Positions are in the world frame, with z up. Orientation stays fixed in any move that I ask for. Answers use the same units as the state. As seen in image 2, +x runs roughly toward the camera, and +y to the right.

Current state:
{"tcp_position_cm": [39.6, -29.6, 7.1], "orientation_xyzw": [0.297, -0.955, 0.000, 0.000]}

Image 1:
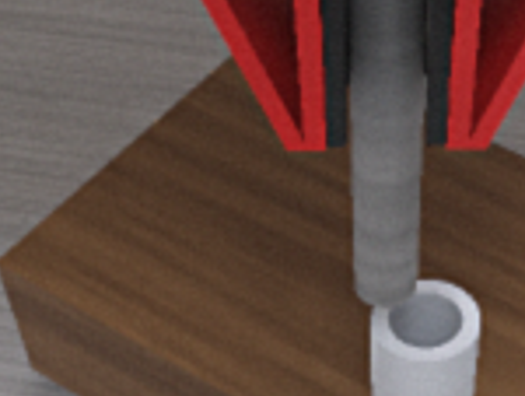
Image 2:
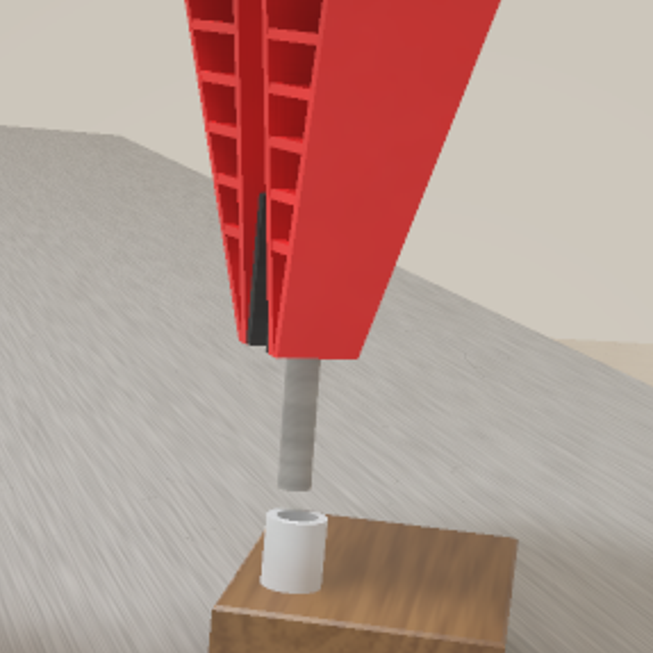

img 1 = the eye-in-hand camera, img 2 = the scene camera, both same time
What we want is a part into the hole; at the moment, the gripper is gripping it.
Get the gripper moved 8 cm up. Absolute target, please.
[39.6, -29.6, 15.1]
